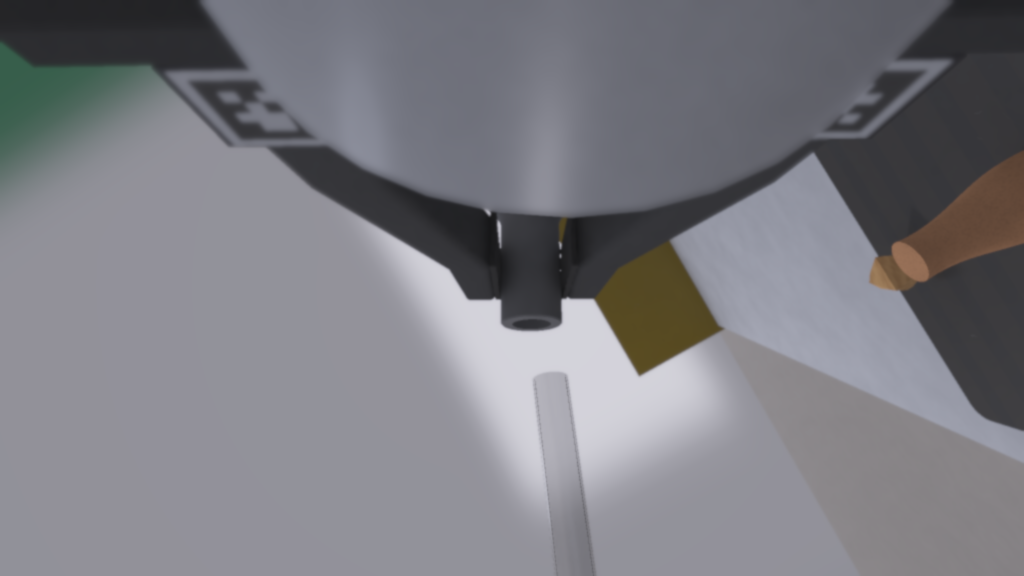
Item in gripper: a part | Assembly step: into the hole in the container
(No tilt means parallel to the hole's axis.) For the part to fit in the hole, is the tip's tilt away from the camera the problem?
Yes

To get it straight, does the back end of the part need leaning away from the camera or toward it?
Away from the camera

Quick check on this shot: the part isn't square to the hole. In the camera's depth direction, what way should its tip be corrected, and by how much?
Toward the camera, 11°

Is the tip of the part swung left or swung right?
It's swung left.

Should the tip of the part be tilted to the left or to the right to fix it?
The tip should be tilted to the right.

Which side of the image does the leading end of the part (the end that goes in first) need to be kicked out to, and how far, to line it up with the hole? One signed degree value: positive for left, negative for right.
-5°

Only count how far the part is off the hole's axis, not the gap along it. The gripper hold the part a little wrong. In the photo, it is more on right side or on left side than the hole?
Right side
